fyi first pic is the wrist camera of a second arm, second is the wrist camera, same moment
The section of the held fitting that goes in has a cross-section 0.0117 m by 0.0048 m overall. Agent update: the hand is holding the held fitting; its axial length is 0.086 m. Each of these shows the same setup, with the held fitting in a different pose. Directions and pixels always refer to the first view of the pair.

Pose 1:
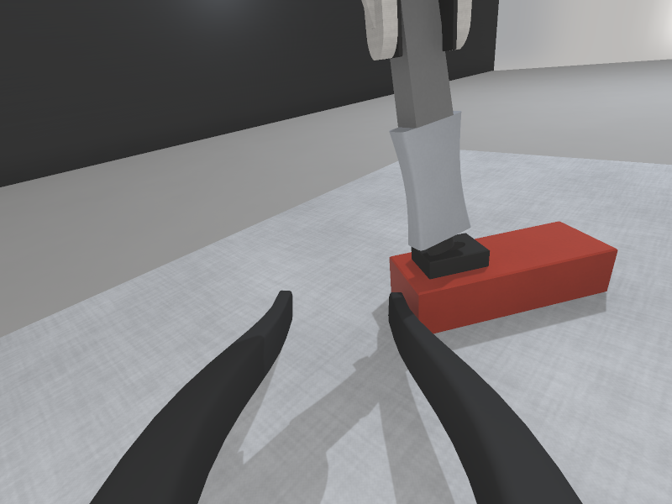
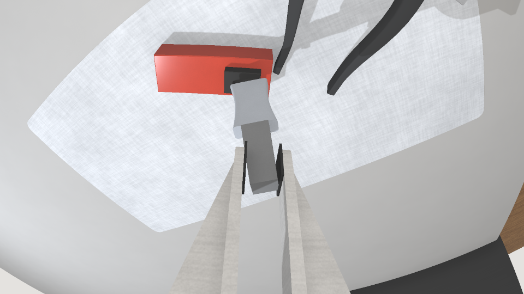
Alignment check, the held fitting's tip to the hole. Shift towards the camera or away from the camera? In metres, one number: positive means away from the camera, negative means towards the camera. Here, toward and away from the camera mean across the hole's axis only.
0.0041

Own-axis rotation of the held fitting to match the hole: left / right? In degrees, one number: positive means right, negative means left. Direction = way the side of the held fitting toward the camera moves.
-14
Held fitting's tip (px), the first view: (441,249)

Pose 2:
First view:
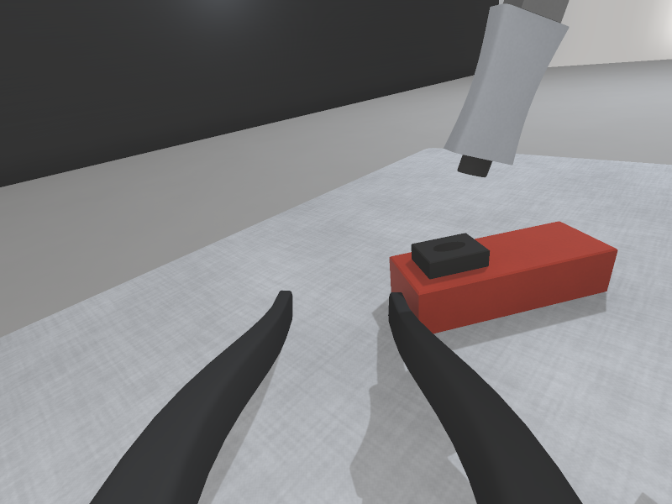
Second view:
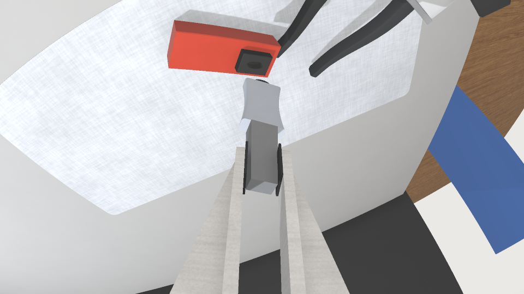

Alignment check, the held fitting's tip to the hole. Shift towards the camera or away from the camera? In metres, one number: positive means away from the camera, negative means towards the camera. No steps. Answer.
0.0001

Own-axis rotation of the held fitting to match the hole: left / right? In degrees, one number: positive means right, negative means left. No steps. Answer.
-1
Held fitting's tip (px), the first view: (471,174)
